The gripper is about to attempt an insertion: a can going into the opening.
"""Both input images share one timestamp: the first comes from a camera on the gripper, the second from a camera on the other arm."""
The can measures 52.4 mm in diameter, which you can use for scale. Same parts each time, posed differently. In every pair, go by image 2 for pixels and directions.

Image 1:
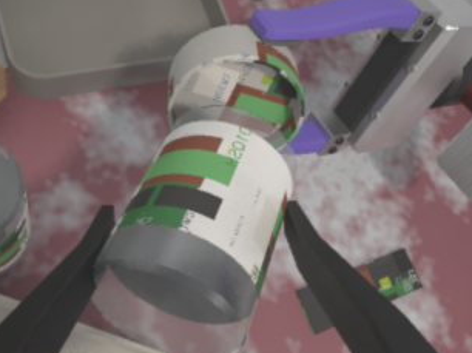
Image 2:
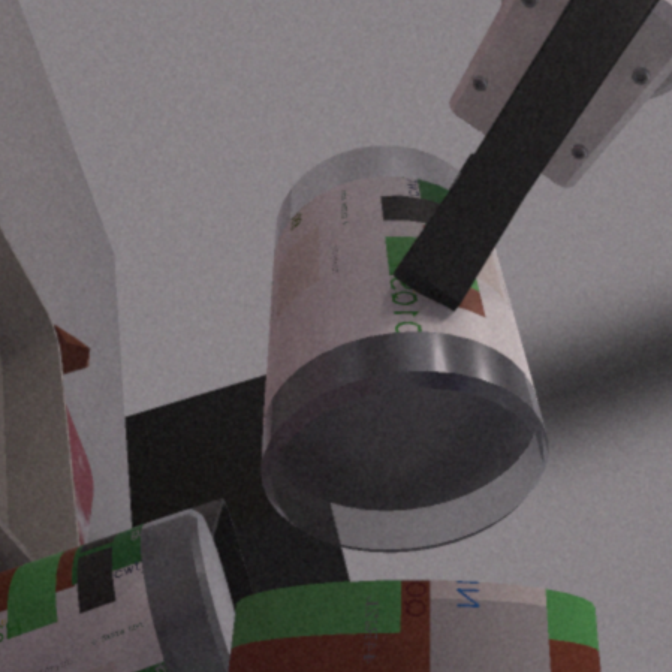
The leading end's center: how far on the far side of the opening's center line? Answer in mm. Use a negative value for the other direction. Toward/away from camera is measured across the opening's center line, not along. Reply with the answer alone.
2
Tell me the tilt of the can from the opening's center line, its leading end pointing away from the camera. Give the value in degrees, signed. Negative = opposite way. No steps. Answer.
-19
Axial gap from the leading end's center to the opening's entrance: 23 mm

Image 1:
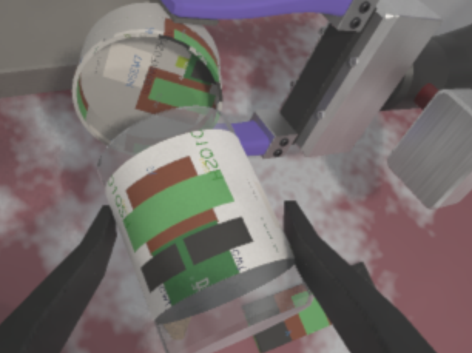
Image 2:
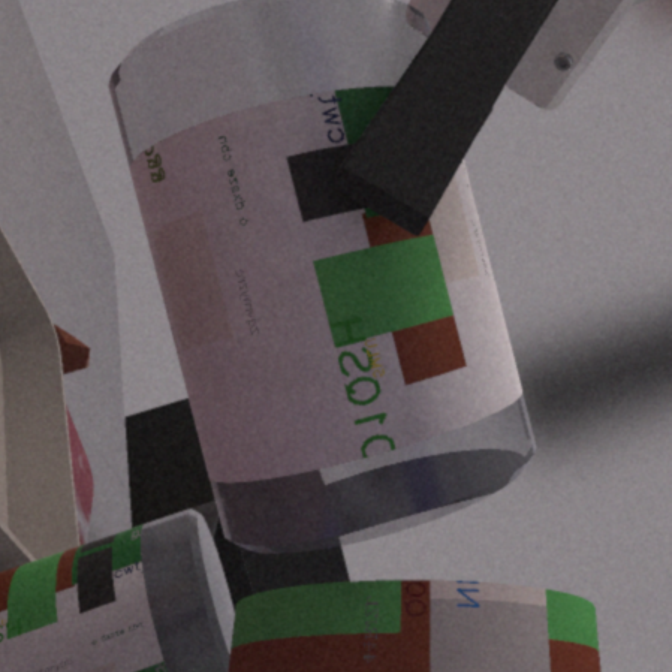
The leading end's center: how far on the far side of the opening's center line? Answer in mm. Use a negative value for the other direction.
-8
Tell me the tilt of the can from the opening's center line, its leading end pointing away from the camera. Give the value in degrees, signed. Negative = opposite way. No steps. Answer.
29
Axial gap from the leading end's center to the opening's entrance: 17 mm

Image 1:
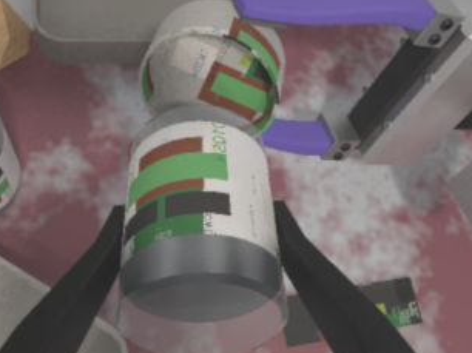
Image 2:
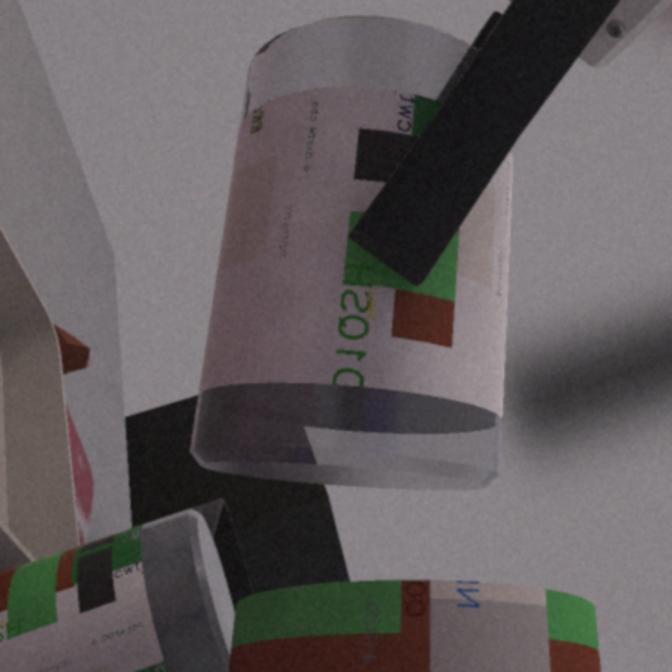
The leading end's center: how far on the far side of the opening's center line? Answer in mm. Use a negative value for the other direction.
-4
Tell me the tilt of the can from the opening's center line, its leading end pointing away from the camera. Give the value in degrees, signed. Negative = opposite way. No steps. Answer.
13
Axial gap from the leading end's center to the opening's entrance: 21 mm

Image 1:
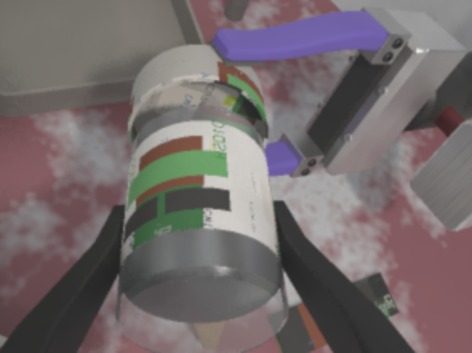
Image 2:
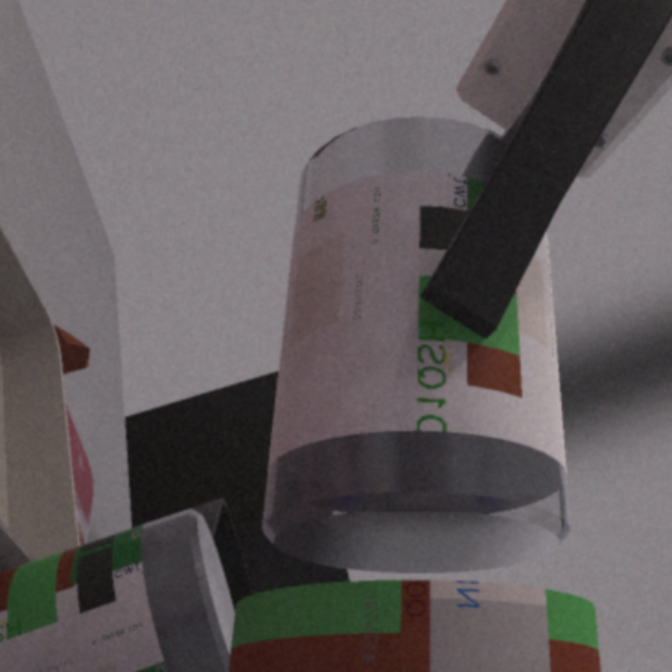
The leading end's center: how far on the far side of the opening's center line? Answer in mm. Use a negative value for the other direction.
0
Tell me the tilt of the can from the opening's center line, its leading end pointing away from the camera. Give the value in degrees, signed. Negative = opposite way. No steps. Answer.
0
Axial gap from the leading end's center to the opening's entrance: 11 mm

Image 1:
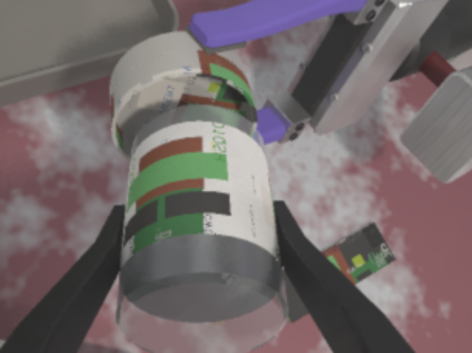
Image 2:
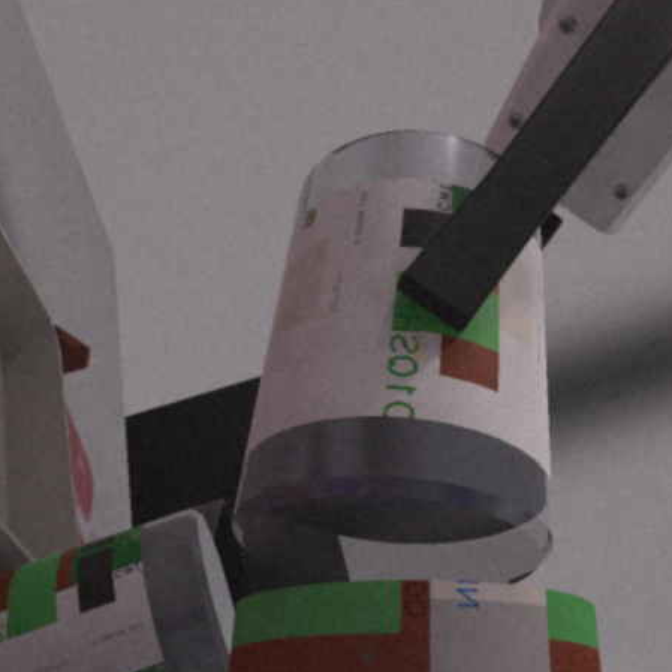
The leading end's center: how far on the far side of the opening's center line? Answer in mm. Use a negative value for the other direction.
-5
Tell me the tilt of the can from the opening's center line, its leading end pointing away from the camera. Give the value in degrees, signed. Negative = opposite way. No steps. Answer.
-7
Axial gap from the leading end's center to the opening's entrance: 8 mm

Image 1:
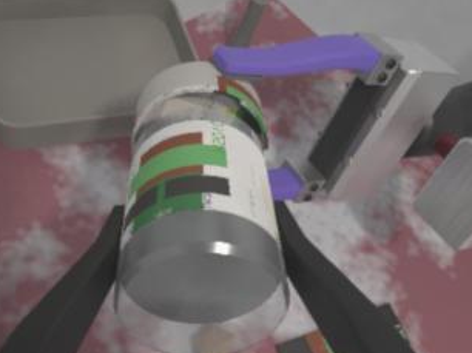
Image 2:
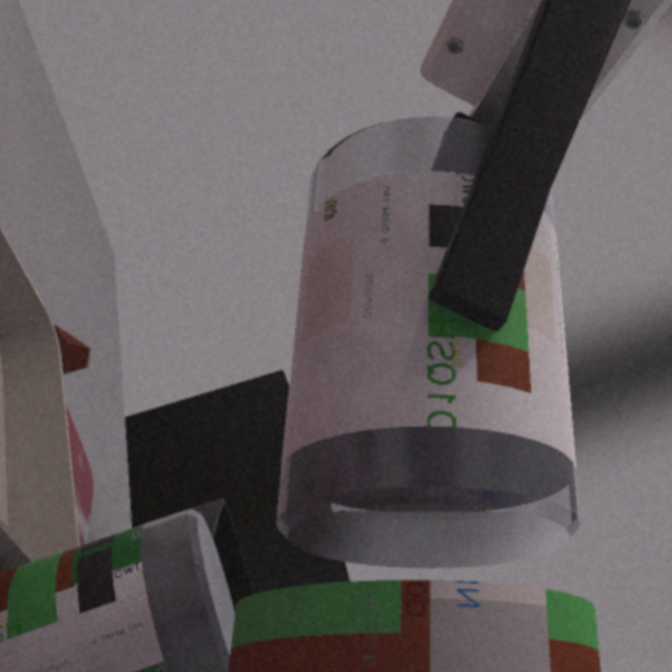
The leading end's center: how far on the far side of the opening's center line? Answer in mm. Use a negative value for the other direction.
1
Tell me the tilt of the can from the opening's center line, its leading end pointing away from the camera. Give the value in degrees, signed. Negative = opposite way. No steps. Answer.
0
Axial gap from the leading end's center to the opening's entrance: 12 mm
